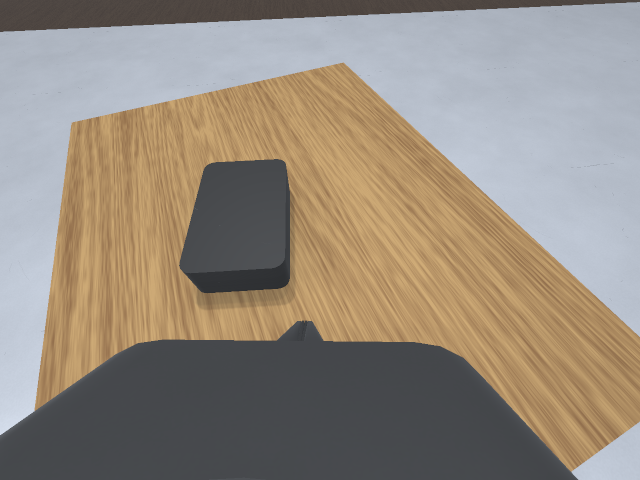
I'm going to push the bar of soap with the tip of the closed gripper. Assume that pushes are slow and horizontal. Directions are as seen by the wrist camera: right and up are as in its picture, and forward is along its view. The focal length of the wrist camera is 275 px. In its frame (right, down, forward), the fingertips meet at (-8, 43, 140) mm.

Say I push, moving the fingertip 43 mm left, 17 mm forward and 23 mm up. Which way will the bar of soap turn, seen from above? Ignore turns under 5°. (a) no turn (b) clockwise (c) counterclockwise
b

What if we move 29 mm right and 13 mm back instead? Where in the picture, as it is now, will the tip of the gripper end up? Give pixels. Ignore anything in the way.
(366, 333)

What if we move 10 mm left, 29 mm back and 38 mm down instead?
(277, 442)

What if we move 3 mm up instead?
(304, 318)
